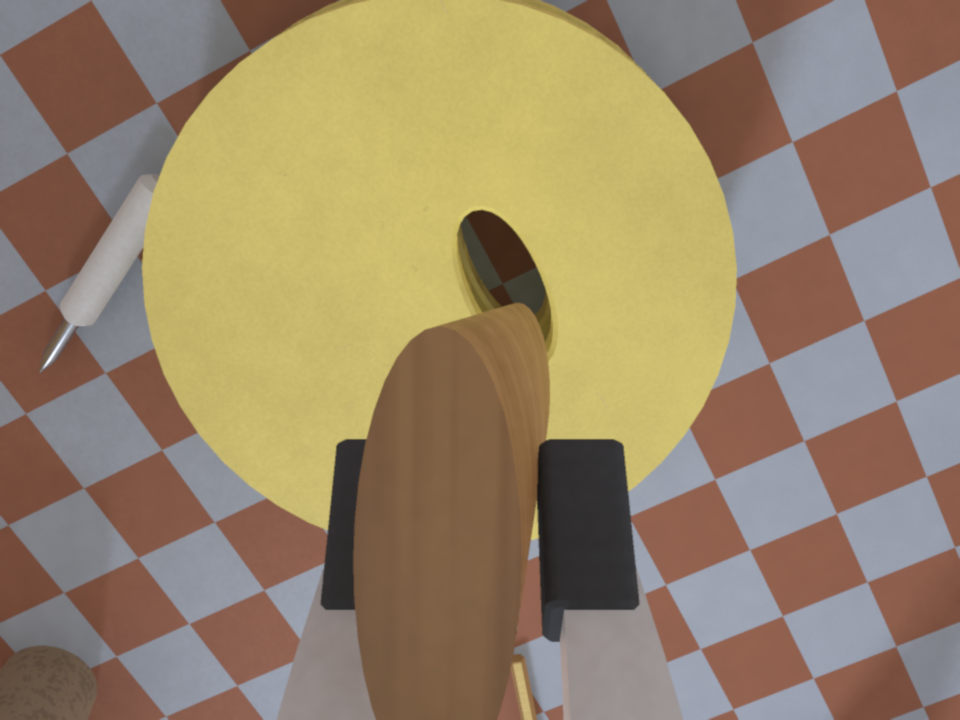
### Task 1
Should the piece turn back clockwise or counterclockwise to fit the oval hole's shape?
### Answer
counterclockwise

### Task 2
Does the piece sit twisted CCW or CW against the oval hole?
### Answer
It sits twisted 22° CW.

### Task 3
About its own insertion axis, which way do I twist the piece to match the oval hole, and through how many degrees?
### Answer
Counterclockwise, through 22 degrees.

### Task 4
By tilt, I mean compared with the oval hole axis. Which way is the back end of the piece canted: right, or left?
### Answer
It's canted left.

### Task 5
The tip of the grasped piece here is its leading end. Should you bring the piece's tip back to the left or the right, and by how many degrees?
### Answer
The left, 3°

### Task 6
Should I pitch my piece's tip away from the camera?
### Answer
No.

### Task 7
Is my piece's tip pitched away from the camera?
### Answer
Yes.

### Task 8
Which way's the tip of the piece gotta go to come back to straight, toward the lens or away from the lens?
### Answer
Toward

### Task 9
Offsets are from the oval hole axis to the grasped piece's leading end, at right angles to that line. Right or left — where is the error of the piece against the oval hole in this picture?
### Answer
Right

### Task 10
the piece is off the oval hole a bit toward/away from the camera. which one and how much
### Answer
away, 2.3 mm

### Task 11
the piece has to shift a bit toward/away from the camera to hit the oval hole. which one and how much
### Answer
toward, 2.3 mm

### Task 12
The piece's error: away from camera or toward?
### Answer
Away from the camera.
